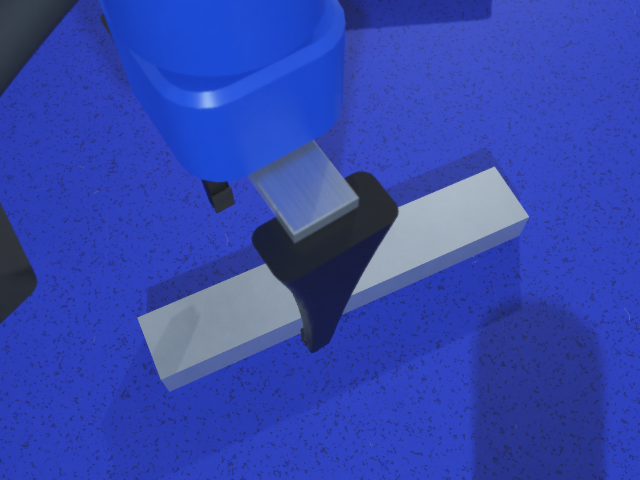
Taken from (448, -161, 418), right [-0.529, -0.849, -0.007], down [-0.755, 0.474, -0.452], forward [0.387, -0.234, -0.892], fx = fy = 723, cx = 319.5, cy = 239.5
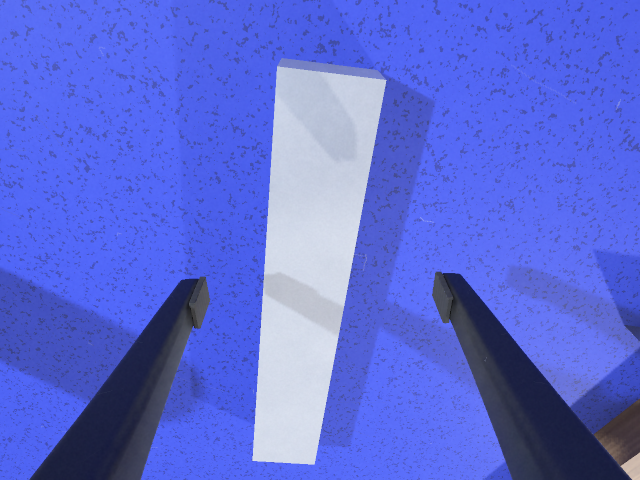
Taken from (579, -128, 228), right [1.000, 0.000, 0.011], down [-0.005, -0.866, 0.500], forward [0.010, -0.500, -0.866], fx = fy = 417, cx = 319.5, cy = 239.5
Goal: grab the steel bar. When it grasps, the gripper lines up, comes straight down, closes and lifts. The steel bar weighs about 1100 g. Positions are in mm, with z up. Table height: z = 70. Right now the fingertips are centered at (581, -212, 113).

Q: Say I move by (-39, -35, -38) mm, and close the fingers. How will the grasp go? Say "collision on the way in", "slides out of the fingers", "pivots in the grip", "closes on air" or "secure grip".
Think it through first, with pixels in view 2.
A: Open fingertips: (151, 300) and (317, 296)
Their height above the table: 5 mm
Way in: a finger hits the steel bar at (321, 310).
Answer: collision on the way in

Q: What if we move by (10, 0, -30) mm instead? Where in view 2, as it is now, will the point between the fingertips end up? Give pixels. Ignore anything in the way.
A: (345, 241)

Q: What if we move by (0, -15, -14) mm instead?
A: (320, 295)

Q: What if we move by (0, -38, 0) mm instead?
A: (320, 366)
